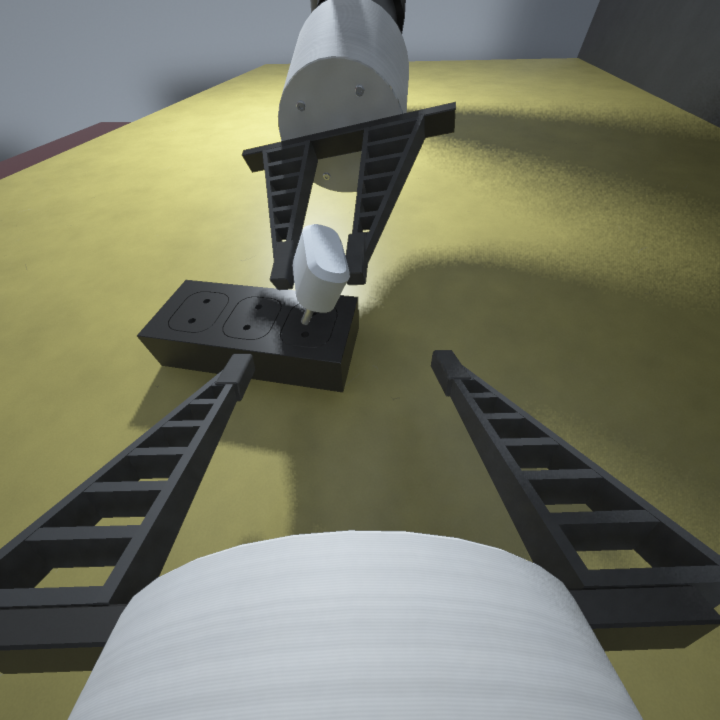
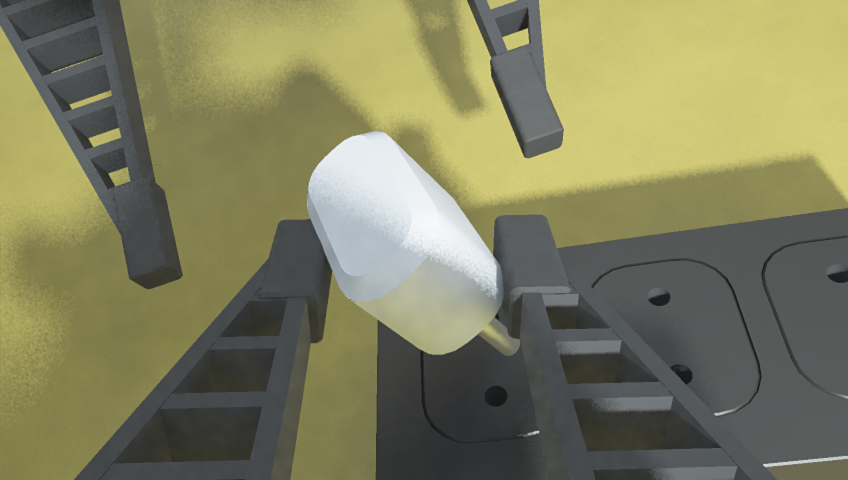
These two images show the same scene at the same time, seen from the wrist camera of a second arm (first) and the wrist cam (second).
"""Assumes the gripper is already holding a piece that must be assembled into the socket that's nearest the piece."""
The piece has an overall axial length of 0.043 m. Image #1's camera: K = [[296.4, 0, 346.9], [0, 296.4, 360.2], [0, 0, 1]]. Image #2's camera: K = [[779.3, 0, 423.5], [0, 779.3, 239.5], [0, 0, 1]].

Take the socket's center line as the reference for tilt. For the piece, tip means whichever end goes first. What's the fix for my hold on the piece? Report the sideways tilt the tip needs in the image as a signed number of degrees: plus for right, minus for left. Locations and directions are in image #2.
-24.5°

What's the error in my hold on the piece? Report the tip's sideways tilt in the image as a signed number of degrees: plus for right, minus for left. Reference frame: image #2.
24.5°

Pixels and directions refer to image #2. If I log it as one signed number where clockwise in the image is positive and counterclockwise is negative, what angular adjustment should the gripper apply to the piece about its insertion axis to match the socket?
22.3°

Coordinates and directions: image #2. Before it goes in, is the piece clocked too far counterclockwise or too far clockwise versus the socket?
counterclockwise

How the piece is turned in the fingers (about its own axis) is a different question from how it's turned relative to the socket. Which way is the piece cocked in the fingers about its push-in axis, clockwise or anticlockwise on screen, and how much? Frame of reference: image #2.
anticlockwise, 22.8°

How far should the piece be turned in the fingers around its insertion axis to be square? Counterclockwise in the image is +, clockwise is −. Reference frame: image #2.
-22.8°

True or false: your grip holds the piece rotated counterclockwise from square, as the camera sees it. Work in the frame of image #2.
True

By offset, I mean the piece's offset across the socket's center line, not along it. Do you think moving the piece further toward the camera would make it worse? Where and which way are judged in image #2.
No

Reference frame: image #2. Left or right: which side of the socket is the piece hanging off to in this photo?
right

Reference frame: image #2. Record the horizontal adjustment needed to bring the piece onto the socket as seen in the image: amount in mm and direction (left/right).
2 mm left

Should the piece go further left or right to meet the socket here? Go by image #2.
left
